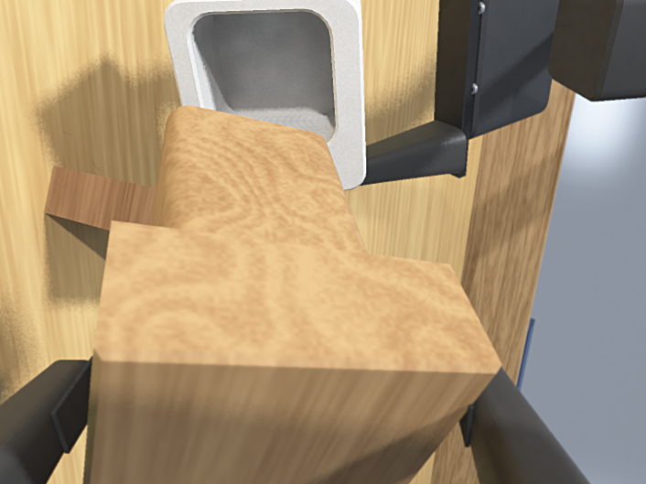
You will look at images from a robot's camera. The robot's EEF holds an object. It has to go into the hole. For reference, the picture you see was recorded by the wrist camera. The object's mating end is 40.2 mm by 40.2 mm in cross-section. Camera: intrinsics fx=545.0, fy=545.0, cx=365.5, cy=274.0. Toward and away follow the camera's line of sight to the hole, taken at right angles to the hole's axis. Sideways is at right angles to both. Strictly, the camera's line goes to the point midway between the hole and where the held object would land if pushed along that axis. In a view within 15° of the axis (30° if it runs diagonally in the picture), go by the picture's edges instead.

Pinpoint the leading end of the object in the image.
(239, 187)

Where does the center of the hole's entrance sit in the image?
(266, 86)

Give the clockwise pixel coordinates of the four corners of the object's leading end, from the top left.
(169, 100), (333, 136), (291, 253), (149, 236)

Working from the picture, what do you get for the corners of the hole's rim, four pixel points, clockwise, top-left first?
(184, 16), (328, 11), (337, 147), (212, 151)

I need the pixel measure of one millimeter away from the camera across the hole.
2.9

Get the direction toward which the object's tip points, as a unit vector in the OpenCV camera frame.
[-0.24, -0.68, 0.69]

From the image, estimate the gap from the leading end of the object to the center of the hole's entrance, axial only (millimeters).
56.9 mm

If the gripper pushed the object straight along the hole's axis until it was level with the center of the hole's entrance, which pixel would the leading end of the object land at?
(266, 113)

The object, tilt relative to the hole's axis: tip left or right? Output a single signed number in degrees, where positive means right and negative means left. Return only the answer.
-15

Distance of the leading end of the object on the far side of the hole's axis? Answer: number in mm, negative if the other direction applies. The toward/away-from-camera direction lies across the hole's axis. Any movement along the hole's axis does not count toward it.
+8.8

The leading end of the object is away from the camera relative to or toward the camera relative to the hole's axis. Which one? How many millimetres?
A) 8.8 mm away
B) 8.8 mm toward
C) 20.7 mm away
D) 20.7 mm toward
A

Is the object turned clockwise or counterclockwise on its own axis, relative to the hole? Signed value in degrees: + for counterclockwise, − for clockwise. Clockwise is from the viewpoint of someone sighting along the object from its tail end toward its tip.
-21

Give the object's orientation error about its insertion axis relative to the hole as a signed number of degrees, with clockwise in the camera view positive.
21°

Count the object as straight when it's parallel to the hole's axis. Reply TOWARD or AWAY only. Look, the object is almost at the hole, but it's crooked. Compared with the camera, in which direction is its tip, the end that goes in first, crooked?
TOWARD

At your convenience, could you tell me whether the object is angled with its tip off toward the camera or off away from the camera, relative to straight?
Toward

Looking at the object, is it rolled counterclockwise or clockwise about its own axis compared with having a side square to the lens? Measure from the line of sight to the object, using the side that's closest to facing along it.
Clockwise

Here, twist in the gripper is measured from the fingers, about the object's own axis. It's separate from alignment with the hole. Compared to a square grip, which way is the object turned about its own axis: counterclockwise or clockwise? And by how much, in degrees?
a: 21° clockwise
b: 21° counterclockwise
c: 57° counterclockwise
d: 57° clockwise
a
